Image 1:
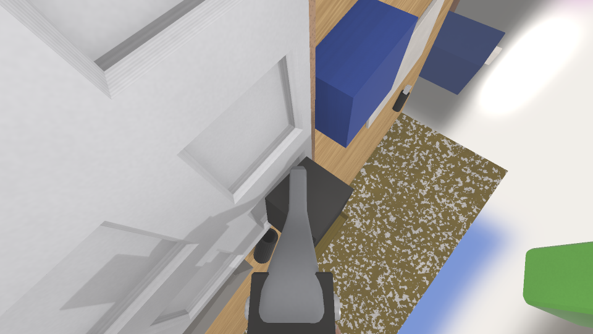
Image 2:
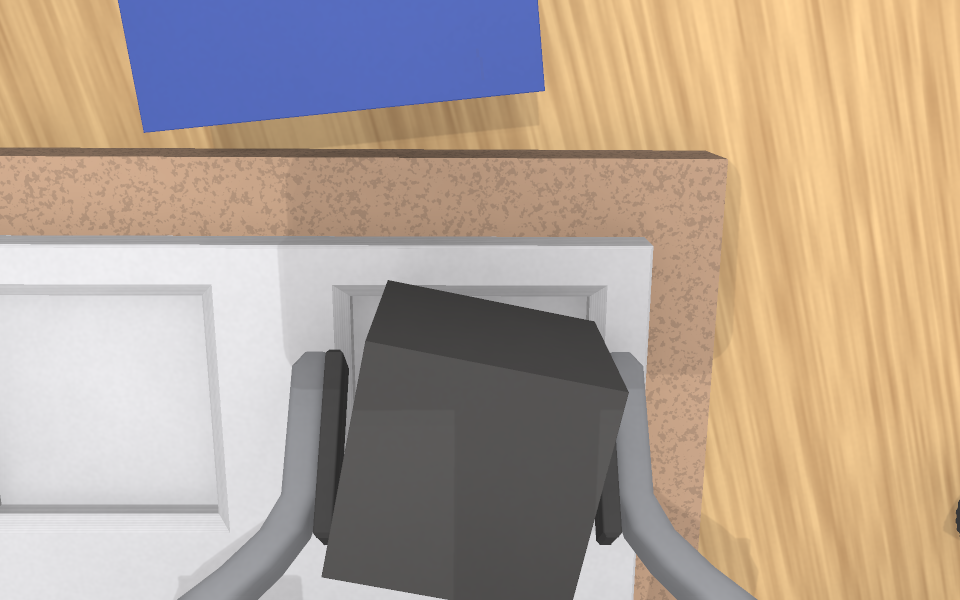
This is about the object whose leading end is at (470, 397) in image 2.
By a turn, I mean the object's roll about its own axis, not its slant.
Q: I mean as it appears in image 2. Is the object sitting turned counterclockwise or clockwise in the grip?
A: clockwise
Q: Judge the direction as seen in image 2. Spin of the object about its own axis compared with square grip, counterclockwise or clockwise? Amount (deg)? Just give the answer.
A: 12 degrees clockwise
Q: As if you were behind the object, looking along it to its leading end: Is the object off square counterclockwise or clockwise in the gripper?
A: clockwise
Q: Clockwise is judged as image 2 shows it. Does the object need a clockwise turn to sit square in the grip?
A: no
